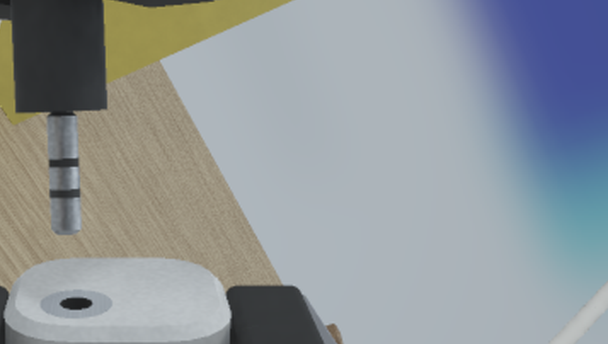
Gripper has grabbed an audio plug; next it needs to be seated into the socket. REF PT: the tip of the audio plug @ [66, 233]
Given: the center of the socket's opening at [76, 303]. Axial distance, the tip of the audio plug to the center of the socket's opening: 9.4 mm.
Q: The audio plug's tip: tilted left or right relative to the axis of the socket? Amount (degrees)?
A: 1.6 degrees right
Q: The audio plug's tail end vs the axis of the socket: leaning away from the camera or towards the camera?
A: Away
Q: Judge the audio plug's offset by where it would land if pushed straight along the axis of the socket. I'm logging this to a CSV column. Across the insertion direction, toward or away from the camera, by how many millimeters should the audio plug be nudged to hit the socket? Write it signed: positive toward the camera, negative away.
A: -1.7
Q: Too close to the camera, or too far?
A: Too close.
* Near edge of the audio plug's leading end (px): [66, 235]
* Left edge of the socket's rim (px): [59, 304]
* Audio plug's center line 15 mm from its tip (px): [61, 102]
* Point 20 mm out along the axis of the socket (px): [74, 140]
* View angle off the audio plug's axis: 82.7 degrees
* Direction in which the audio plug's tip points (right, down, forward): [0.04, 1.00, 0.06]
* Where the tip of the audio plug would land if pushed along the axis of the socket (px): [67, 309]
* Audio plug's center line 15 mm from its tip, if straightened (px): [64, 104]
